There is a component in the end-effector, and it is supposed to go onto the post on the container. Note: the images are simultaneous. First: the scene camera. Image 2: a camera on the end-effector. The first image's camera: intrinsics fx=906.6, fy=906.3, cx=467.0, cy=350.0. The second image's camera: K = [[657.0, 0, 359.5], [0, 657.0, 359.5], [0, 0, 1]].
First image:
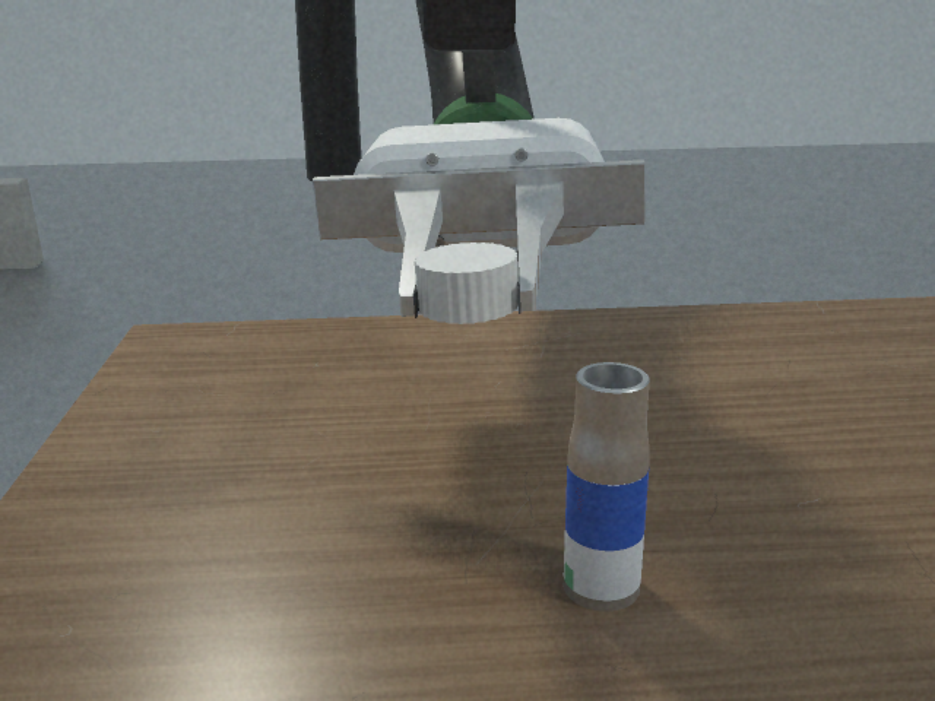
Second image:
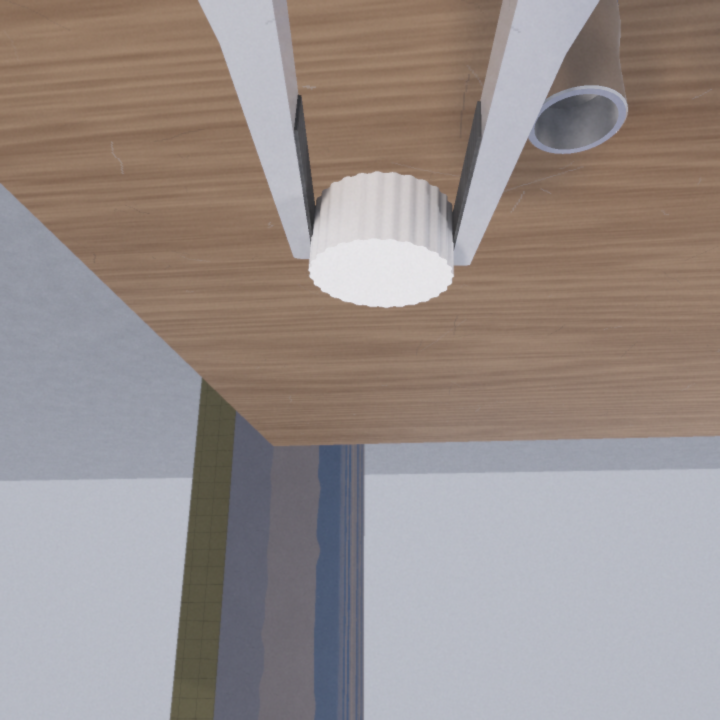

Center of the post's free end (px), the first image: (612, 376)
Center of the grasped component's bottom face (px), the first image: (468, 305)
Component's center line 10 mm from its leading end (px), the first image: (466, 271)
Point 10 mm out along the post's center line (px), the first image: (614, 343)
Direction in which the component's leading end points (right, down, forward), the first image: [0.06, 0.92, 0.38]
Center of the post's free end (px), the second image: (575, 123)
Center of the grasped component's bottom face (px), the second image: (383, 214)
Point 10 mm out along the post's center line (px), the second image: (581, 162)
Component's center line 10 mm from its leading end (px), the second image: (381, 258)
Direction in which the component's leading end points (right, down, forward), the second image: [0.05, -0.93, 0.35]
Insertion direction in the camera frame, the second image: [0.00, -0.94, 0.35]
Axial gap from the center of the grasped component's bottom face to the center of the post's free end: 21.7 mm
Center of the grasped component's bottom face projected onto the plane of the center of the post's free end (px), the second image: (382, 127)
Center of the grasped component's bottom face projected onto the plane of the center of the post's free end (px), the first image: (469, 377)

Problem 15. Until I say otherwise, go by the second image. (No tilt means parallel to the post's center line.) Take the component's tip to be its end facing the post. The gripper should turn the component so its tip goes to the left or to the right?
So the tip goes to the left.

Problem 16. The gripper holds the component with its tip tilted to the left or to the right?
The tip is tilted to the right.
